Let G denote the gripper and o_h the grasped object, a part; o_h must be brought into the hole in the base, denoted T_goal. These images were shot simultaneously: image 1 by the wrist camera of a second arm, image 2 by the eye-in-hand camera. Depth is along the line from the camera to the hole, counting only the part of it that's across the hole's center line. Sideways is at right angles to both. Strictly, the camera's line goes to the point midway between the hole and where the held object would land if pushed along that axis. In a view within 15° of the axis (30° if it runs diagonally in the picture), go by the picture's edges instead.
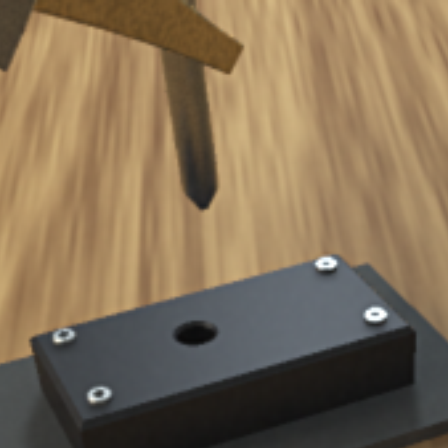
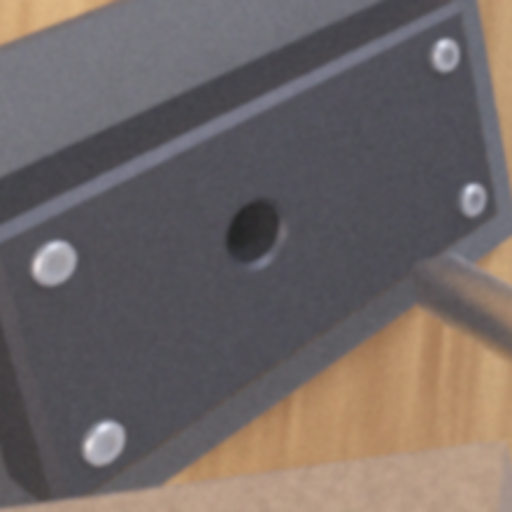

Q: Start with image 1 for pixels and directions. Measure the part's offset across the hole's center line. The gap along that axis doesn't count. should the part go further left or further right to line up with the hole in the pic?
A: further left
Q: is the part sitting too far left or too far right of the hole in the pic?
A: too far right
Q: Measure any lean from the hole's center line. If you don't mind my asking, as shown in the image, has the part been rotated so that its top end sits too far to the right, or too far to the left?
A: Its top end sits 2° too far to the left.
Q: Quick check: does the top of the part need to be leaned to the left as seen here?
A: No.
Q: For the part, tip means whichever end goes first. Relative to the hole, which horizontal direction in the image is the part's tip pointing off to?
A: Right
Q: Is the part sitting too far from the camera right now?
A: Yes
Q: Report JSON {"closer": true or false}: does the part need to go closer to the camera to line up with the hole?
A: {"closer": true}
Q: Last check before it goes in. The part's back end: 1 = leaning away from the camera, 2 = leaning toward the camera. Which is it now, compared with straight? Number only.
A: 2
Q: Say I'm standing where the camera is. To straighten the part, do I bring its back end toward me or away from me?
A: Away
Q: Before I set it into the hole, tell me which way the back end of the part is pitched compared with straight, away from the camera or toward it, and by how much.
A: Toward the camera by 6°
